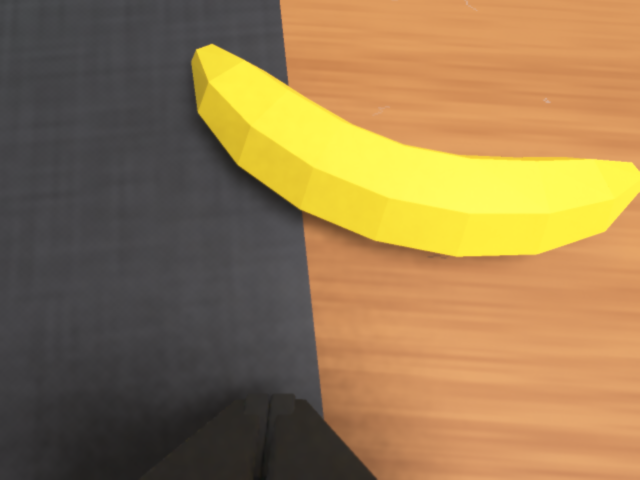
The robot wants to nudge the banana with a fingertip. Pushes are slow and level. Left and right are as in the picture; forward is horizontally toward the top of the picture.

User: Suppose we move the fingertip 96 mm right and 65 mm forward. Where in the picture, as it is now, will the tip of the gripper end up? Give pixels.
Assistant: (608, 171)

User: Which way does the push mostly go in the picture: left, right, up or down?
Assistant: right

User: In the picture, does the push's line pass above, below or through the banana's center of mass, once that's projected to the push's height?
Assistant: Below it

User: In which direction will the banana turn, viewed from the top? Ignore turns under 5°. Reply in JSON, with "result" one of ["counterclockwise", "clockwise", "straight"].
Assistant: {"result": "counterclockwise"}
